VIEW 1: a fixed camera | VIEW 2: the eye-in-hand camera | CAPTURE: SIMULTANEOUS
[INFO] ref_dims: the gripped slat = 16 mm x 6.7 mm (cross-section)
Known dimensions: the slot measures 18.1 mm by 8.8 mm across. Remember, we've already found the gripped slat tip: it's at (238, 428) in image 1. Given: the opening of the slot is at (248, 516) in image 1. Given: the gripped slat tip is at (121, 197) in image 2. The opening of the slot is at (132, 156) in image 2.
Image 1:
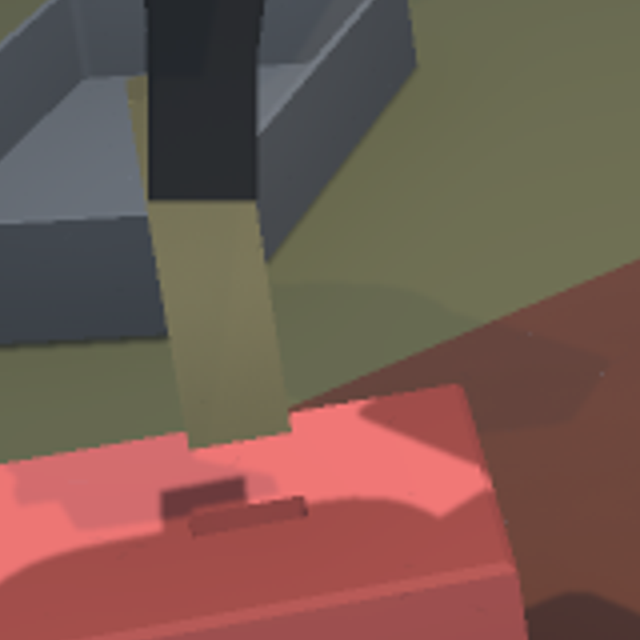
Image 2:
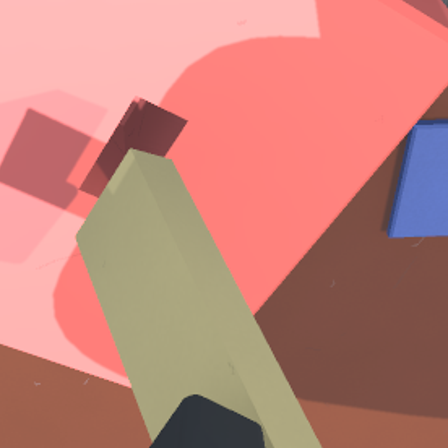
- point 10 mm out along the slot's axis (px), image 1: (238, 456)
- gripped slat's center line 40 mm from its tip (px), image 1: (204, 220)
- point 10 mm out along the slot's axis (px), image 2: (134, 194)
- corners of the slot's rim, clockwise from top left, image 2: (135, 95), (188, 120), (128, 210), (78, 189)
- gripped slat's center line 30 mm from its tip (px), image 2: (199, 371)
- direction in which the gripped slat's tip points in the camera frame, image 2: [-0.33, -0.72, 0.61]
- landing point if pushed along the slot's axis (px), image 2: (118, 145)
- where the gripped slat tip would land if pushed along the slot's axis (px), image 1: (251, 508)

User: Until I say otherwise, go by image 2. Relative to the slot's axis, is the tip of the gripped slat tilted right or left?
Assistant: left

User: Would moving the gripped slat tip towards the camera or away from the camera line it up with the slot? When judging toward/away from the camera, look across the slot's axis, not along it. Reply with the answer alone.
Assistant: away

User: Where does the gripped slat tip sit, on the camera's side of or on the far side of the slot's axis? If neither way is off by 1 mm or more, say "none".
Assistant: camera's side

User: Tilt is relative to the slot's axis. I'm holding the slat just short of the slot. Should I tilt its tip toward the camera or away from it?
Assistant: Away from the camera.

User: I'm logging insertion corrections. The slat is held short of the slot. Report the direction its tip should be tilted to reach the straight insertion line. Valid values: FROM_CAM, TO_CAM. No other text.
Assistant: FROM_CAM
